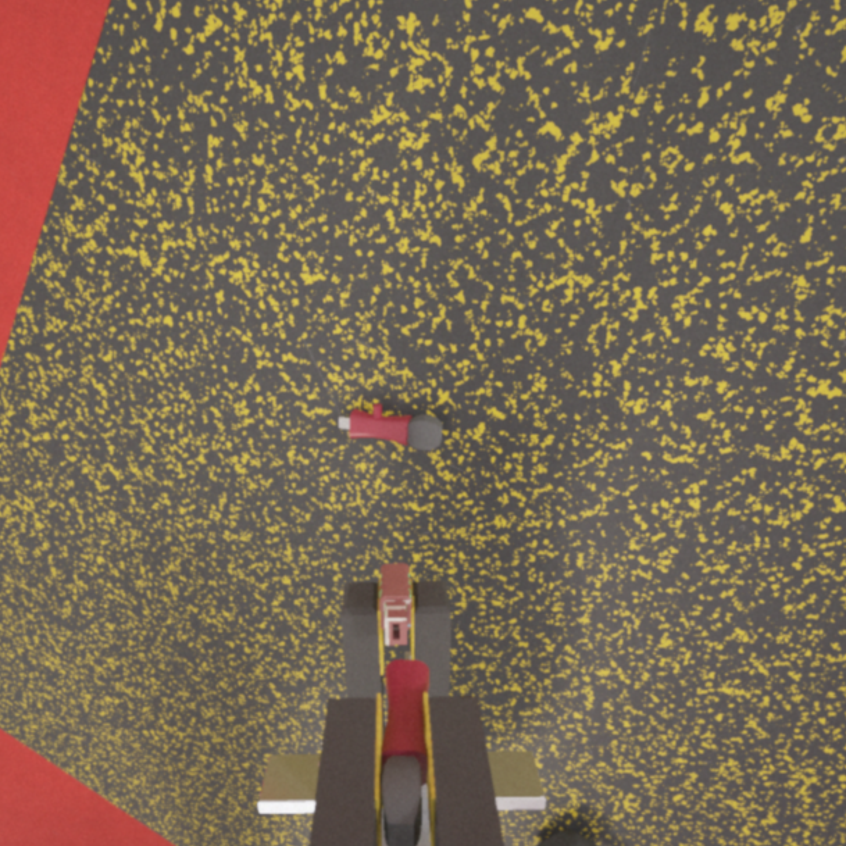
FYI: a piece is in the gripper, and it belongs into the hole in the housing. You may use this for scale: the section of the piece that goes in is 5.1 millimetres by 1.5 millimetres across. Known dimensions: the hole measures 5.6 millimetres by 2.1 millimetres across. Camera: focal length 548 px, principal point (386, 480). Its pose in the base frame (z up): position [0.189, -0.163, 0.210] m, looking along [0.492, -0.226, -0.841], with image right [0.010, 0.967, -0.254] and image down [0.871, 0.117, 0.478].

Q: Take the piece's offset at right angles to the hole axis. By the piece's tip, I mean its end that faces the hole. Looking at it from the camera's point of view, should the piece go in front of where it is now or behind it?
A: behind
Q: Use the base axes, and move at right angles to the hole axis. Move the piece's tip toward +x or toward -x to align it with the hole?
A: +x
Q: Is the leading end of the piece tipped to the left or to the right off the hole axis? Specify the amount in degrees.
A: right, 3 degrees
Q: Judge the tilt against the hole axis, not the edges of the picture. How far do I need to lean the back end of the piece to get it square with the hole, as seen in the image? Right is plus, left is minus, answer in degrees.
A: 3°
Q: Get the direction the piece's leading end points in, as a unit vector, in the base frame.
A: [0.04, -0.19, -0.98]
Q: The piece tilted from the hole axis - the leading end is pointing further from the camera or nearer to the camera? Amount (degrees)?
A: nearer, 1 degree
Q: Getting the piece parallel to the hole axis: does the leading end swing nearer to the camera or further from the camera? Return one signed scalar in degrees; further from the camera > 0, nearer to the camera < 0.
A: 1
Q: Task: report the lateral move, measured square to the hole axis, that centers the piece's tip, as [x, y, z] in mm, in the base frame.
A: [1.6, -2.9, 0.8]
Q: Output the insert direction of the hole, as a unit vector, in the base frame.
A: [0.06, -0.25, -0.97]
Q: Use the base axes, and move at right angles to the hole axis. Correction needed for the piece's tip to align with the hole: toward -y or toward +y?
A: -y
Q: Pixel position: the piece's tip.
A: (408, 658)
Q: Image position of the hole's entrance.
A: (396, 631)
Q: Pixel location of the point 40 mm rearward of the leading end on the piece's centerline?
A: (401, 814)
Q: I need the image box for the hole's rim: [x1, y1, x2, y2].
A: [392, 623, 400, 639]
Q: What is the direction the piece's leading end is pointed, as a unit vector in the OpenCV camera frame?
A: [0.07, -0.45, 0.89]
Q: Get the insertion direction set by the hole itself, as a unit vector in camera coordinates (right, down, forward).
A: [0.01, -0.44, 0.90]
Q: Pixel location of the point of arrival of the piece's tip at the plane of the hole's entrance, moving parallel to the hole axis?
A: (406, 627)
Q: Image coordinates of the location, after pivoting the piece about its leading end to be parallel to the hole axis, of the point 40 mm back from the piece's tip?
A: (414, 813)
